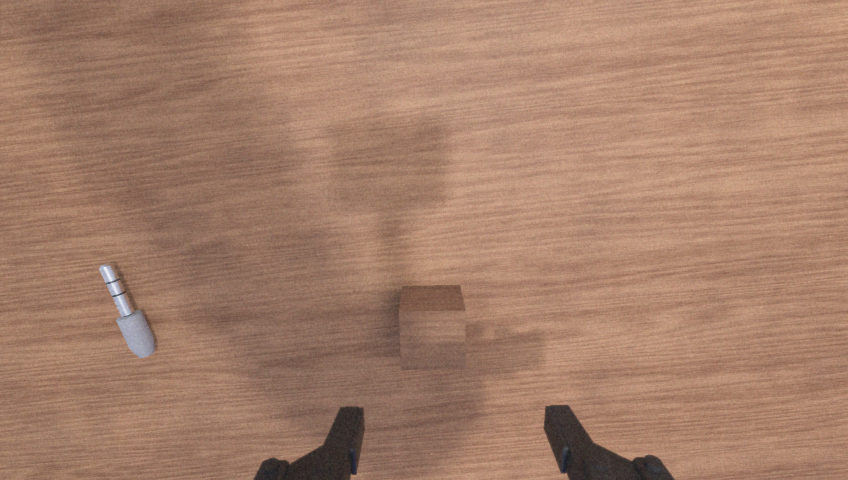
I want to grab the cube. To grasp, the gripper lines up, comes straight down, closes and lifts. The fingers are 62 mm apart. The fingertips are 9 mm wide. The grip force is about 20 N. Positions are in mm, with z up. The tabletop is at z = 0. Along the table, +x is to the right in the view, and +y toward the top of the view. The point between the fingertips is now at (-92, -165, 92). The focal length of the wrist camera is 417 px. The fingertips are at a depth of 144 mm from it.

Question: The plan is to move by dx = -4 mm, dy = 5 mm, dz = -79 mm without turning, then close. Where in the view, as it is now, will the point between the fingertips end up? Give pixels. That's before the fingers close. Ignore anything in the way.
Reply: (435, 306)

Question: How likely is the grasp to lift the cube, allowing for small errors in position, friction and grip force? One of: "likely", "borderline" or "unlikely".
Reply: likely

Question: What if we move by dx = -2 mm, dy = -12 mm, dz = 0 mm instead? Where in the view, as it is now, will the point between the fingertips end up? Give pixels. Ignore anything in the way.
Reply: (447, 445)

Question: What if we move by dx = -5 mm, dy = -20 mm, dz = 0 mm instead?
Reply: (439, 464)
